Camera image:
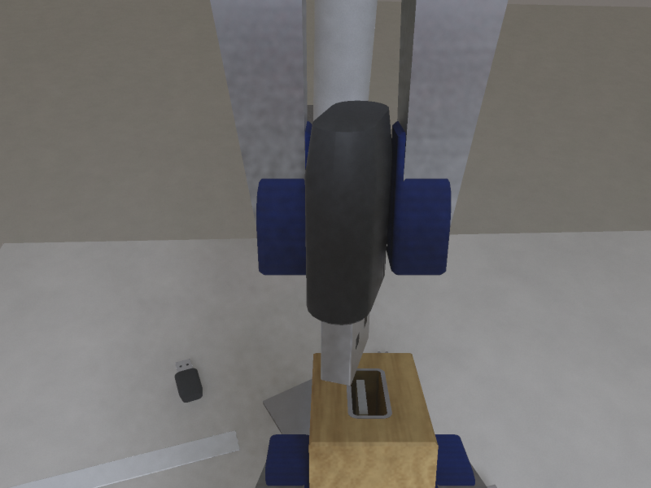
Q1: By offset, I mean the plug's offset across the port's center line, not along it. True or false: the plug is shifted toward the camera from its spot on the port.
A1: True

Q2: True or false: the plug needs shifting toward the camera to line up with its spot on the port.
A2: False

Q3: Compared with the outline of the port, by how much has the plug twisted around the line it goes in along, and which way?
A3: Clockwise, 16°.

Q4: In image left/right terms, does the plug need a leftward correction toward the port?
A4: No

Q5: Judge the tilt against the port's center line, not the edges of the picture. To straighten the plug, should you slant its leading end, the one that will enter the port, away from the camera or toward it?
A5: toward

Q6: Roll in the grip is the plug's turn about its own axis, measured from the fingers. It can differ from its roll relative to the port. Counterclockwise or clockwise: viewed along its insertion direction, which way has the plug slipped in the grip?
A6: It has slipped clockwise in the grip.

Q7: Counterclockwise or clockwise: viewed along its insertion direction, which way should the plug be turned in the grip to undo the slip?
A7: It should be turned counterclockwise in the grip.

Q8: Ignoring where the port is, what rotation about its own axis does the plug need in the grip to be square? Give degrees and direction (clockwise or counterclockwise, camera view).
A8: 16° counterclockwise
